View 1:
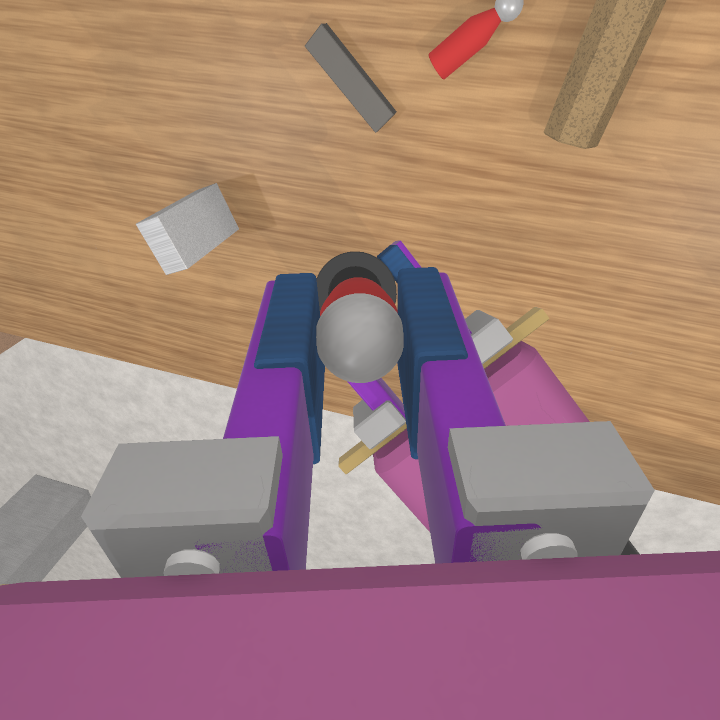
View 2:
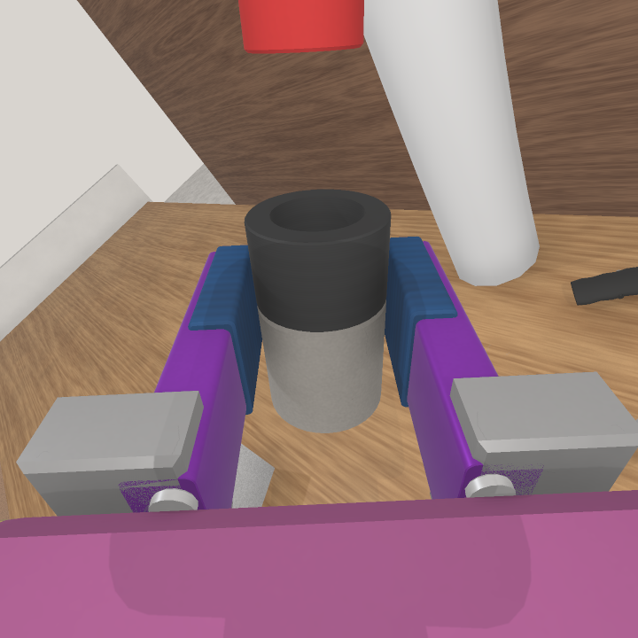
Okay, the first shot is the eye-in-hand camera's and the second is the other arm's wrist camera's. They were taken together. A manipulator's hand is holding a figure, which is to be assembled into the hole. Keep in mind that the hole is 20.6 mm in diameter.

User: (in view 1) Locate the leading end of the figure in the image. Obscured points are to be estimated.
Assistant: (358, 309)
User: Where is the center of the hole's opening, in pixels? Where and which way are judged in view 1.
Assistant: (355, 293)
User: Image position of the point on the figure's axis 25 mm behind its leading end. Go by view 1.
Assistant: (358, 319)
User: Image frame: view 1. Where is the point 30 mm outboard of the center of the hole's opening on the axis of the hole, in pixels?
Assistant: (355, 301)
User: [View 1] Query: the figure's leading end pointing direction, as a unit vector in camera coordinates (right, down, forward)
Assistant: [-0.01, -0.21, 0.98]
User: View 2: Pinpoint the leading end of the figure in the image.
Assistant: (304, 49)
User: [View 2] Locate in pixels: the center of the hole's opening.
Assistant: (317, 212)
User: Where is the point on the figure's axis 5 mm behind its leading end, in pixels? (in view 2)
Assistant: (302, 13)
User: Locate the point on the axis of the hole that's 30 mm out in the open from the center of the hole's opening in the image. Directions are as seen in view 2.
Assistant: (309, 46)
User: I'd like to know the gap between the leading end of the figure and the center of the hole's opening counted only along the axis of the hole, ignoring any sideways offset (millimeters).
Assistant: 29.6
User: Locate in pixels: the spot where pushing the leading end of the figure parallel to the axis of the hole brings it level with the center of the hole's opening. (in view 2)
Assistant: (313, 216)
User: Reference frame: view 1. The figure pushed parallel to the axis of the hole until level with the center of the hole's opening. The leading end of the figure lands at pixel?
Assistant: (357, 300)
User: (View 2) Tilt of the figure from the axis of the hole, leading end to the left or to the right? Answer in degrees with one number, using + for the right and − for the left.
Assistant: 0
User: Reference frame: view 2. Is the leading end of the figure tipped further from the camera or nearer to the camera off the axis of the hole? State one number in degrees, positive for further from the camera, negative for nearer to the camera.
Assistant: 0
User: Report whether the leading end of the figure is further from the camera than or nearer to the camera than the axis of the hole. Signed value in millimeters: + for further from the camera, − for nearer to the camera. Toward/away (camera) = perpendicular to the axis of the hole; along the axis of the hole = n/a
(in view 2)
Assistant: -2.6
